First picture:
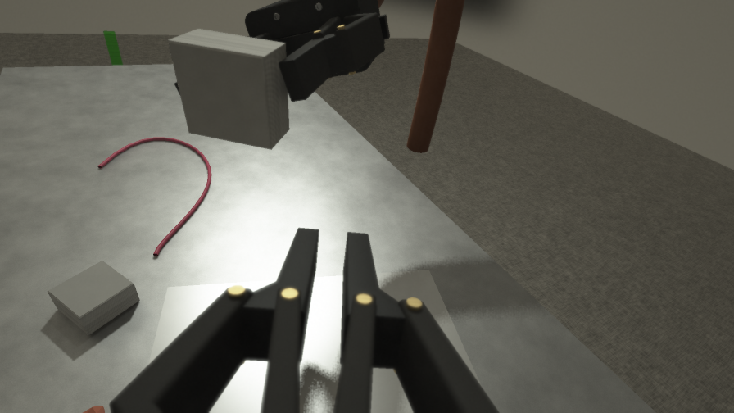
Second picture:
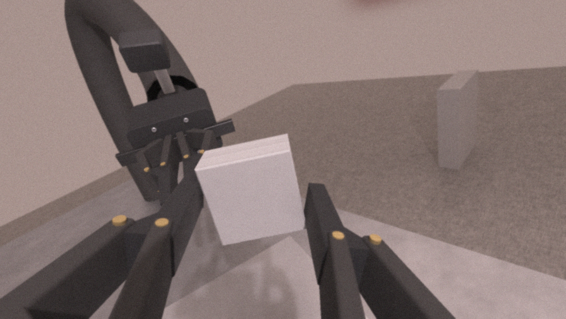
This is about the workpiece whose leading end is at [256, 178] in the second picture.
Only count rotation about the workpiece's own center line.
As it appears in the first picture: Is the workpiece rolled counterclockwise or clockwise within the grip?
clockwise
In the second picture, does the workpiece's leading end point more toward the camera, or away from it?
away
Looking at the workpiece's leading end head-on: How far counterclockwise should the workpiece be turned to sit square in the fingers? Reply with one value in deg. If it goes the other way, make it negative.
19
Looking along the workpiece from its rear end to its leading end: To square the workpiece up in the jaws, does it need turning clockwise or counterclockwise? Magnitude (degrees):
clockwise, 19°
